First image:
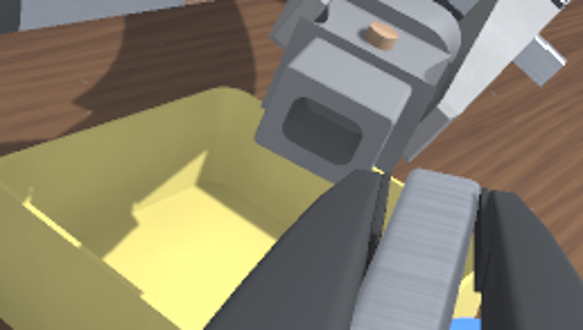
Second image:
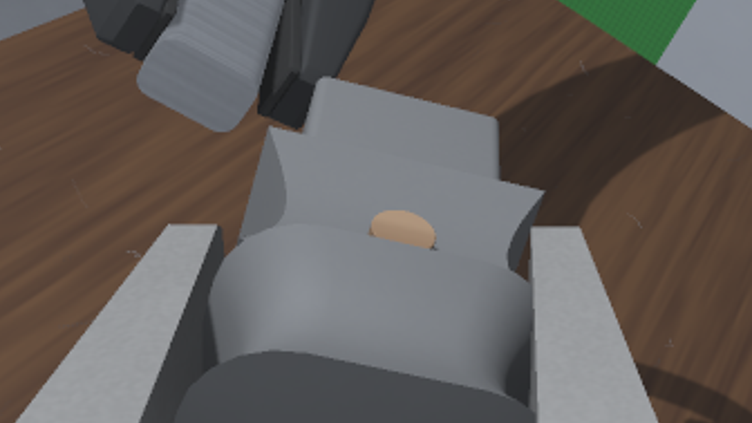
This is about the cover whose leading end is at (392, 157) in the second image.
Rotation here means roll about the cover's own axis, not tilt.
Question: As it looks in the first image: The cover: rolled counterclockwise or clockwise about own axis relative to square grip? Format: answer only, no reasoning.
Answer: counterclockwise
